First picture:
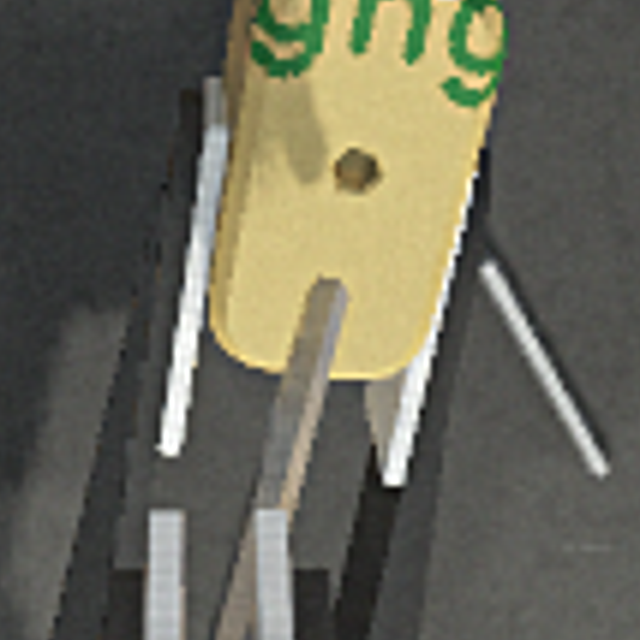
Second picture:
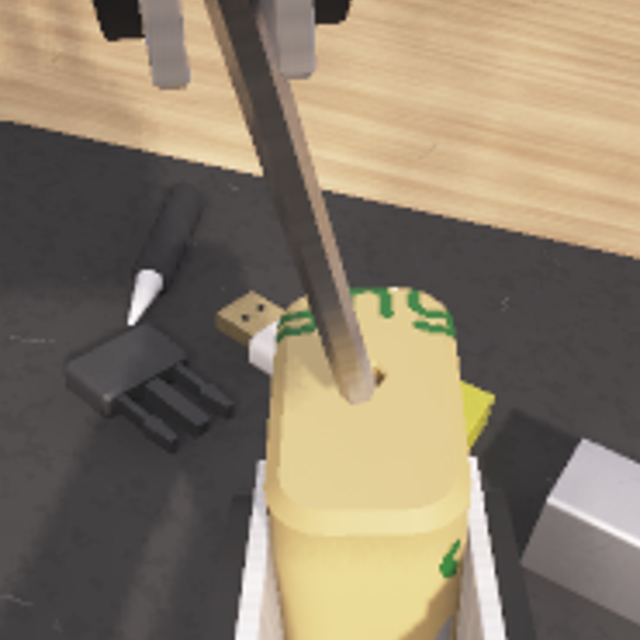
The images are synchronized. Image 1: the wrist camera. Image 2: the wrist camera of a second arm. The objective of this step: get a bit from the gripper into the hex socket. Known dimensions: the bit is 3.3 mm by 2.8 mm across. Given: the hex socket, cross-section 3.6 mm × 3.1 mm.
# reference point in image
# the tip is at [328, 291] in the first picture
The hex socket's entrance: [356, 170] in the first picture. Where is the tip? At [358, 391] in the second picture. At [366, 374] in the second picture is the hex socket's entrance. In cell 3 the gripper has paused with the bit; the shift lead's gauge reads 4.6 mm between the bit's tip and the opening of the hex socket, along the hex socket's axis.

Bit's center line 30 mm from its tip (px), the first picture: [250, 580]
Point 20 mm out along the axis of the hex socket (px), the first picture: [373, 299]
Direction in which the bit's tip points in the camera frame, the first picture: [0.21, -0.74, 0.64]
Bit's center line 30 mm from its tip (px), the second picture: [262, 87]
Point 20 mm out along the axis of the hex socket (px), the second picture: [363, 177]
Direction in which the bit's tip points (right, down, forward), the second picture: [0.20, 0.47, 0.86]
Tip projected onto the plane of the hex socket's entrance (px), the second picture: [359, 431]
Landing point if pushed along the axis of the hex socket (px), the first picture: [326, 262]
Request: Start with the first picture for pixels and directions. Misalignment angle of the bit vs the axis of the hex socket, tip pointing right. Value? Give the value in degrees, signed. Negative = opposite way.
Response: 13
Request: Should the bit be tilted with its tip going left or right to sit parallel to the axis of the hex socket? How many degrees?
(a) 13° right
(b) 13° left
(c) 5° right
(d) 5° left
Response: b
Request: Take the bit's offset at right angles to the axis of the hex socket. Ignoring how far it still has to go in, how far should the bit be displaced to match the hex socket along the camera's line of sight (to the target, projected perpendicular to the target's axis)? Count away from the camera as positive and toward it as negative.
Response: -7.3 mm
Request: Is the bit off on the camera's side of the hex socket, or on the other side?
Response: the other side
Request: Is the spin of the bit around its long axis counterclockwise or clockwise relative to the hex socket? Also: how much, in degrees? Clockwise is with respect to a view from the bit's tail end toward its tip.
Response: Hard to tell from this view: probably between 18° clockwise and 17° counterclockwise. A closer look or another angle would help.
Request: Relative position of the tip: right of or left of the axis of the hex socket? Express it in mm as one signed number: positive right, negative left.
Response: -3.0
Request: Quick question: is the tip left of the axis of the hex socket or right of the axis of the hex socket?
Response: Left
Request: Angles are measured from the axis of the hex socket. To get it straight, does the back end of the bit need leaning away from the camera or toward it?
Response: Toward the camera
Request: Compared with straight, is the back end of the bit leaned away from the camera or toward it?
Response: Away from the camera
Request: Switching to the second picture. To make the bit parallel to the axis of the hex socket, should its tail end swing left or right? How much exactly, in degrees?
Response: Right, 10°
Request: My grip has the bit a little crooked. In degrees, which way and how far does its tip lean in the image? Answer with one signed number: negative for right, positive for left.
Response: -10°
